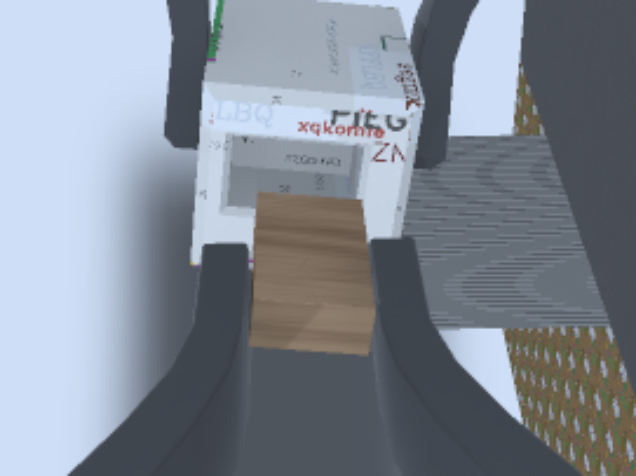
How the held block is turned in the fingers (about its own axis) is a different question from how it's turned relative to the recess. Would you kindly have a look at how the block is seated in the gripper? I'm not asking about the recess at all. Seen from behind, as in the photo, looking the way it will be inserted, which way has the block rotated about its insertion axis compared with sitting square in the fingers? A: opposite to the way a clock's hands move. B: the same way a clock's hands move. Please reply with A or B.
B
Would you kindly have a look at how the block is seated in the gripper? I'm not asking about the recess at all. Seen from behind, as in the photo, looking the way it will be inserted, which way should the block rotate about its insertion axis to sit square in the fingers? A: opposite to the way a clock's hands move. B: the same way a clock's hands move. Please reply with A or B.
A
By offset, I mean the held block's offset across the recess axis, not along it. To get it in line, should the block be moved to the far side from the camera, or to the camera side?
To the far side from the camera, 2.0 mm.
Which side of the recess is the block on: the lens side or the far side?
the lens side
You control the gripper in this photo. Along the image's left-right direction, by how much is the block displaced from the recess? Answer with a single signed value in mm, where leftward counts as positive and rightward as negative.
-1.8 mm
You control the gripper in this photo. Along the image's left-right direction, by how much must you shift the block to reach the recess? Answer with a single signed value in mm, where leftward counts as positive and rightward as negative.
+1.8 mm
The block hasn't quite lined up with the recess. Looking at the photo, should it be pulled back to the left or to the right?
It should be pulled back to the left.
